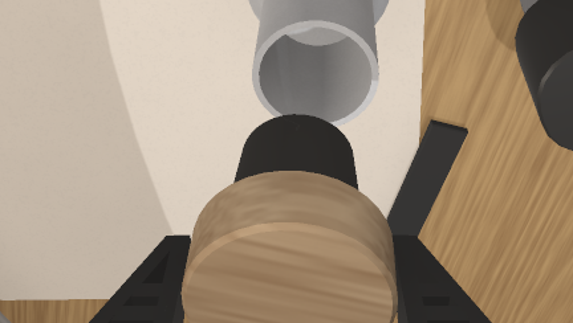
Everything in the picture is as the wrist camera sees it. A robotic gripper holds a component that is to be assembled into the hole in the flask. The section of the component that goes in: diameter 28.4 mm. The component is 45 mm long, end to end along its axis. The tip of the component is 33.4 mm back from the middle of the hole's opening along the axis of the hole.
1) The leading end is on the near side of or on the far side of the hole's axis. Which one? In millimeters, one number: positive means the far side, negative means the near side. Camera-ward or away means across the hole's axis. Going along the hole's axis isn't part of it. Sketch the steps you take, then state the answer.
Leading end at (297, 160), hole at (315, 77)
Gap along the axis ≈ 33.4 mm
Pushed straight in, it lands at (302, 83)
Its miss has a component of 6.5 px to the far side
Scale that way ≈ 3.3 px/mm
Offset = 6.5 / 3.3 = 2.0 mm
=> 2.0
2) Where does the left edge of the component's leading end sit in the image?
(241, 158)
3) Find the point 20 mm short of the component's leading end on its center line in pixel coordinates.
(294, 218)
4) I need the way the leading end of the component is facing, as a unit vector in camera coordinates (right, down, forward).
[0.04, -0.60, 0.80]
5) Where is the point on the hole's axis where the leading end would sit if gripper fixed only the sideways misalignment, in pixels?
(312, 154)
